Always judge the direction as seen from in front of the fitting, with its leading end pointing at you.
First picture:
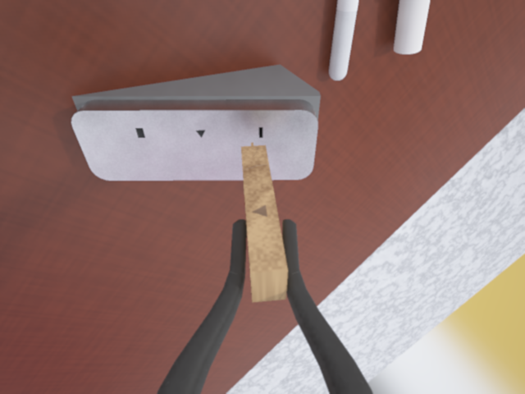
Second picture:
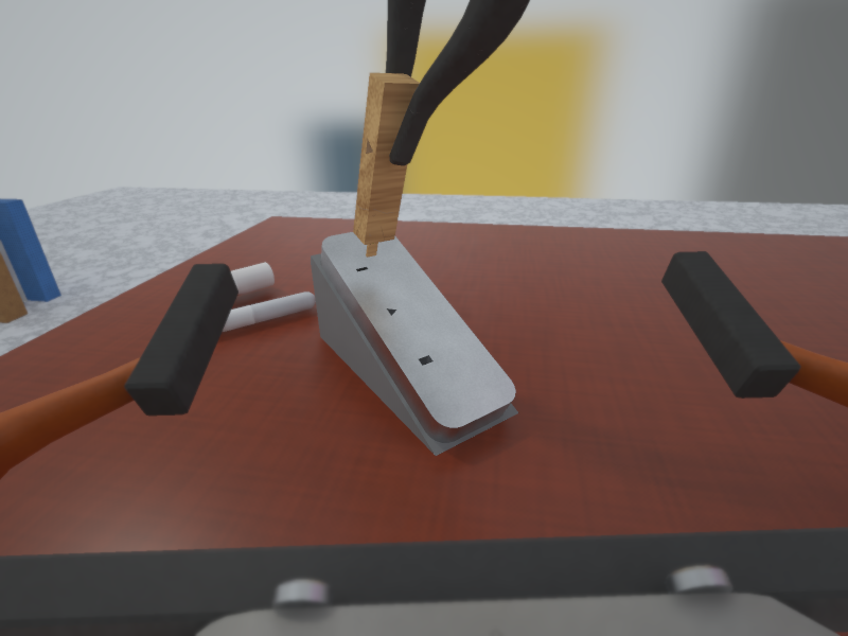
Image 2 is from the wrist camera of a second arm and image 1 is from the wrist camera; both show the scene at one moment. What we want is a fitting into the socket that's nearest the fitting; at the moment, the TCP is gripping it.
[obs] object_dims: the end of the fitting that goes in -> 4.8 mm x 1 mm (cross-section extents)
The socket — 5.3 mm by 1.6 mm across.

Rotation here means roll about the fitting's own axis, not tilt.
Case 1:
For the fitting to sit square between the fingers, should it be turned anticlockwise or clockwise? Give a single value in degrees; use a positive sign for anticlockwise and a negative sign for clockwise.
0
